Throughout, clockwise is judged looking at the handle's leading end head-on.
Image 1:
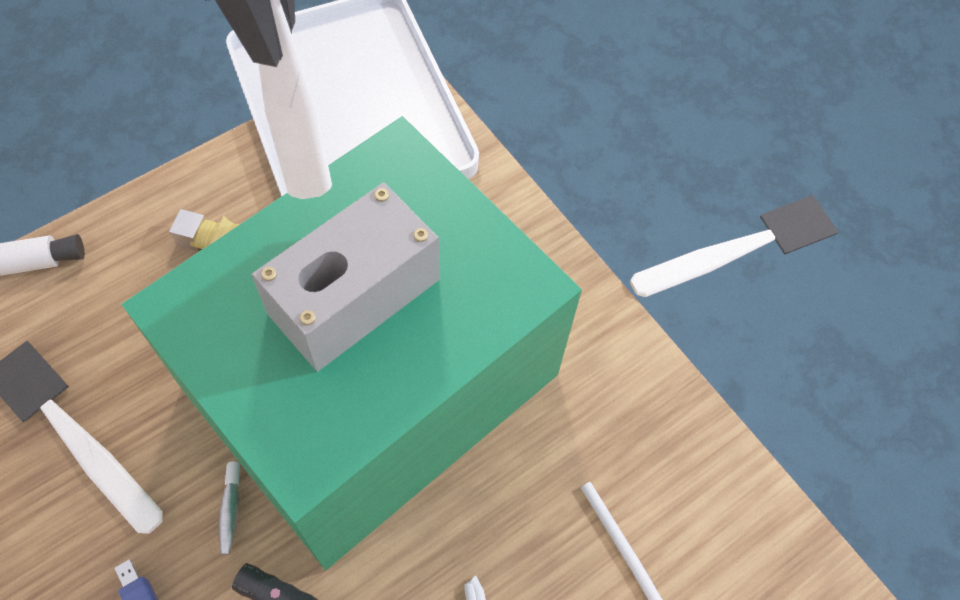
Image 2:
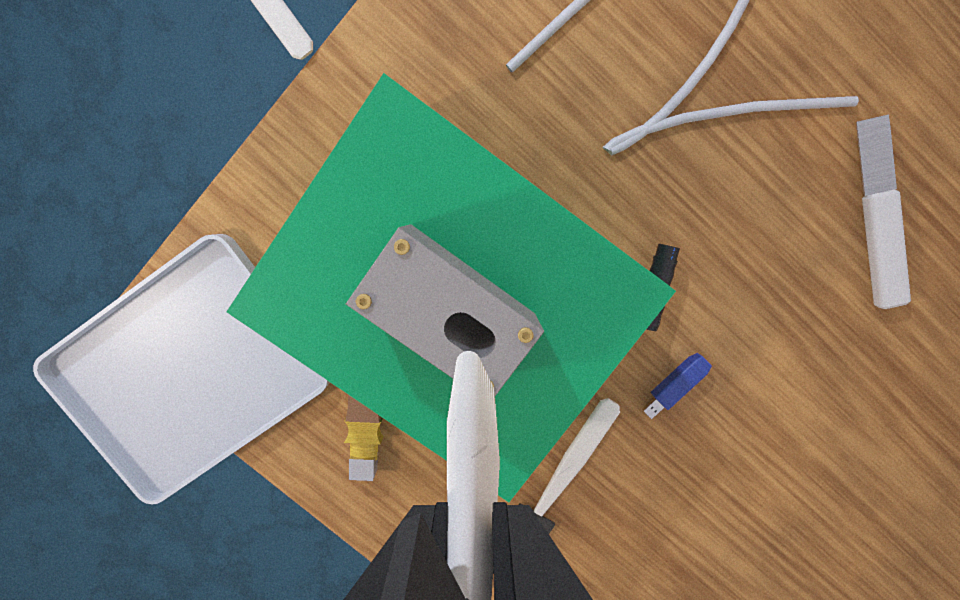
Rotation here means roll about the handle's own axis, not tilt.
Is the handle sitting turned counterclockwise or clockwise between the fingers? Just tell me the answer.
Clockwise
